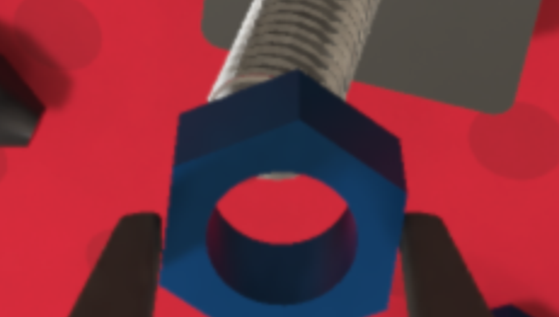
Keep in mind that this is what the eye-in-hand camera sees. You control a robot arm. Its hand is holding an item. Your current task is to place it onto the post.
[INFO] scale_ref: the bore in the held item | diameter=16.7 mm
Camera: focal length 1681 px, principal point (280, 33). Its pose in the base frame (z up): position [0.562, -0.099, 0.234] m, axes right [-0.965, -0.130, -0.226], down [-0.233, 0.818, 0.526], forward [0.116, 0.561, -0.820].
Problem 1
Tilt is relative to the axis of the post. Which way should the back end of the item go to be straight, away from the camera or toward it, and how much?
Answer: Away from the camera, 13 degrees.
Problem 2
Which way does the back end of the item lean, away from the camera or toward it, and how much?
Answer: Toward the camera, 13 degrees.
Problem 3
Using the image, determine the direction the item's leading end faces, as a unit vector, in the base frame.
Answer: [0.20, 0.19, -0.96]
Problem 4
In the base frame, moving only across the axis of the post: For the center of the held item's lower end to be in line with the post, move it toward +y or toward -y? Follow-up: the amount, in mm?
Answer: 0.4 mm -y
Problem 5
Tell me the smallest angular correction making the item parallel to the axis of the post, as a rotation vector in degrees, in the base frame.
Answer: [-11, 12, 0]
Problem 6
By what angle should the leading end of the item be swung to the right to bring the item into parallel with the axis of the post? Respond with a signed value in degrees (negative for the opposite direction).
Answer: +9
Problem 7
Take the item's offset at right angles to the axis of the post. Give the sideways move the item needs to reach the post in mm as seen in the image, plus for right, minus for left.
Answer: -4.0 mm
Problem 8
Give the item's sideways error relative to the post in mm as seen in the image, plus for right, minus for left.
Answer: +4.0 mm
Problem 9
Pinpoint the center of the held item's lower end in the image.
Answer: (281, 181)
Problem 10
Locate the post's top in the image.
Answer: (265, 130)
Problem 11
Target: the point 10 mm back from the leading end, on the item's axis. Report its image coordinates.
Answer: (281, 224)
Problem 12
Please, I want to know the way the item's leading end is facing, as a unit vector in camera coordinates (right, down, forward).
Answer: [0.00, -0.39, 0.92]
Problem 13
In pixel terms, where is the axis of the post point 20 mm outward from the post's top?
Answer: (223, 234)
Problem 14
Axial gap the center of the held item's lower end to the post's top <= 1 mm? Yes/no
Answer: No
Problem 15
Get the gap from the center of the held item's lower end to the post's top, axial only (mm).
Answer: 8.0
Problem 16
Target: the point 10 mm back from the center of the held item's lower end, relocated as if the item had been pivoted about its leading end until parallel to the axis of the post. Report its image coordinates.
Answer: (261, 234)
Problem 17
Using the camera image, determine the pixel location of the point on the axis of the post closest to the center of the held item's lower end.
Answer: (249, 170)
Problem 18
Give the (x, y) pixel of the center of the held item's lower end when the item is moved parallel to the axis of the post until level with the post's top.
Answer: (296, 141)
